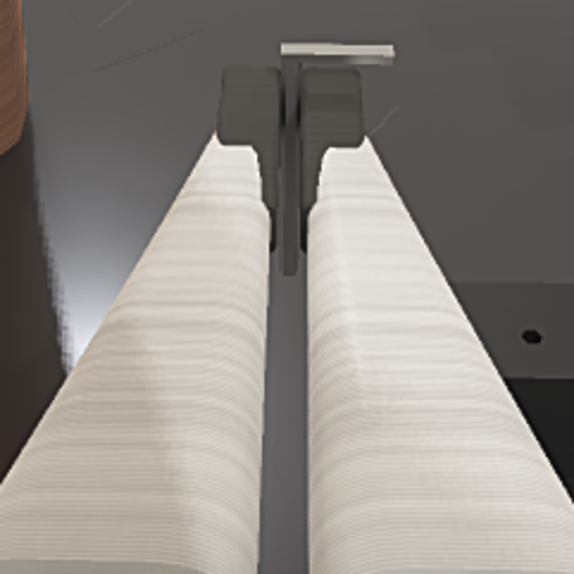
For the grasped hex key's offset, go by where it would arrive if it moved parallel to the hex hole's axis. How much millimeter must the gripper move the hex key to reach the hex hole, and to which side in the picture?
42 mm to the right
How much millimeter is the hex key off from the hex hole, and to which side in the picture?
42 mm to the left
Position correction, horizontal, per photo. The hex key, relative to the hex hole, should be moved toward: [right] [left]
Right
